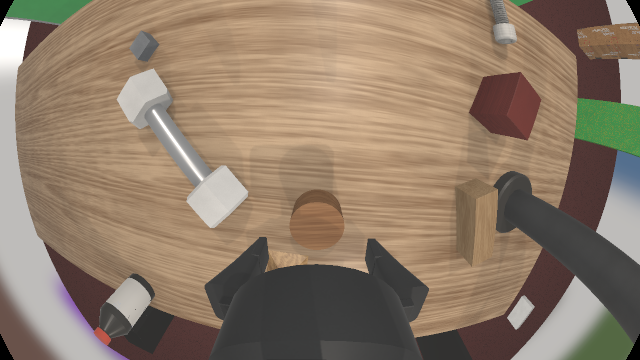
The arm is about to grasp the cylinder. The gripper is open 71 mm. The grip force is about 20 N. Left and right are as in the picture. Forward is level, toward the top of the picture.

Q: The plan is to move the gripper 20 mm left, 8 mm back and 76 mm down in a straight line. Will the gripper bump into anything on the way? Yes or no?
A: Yes
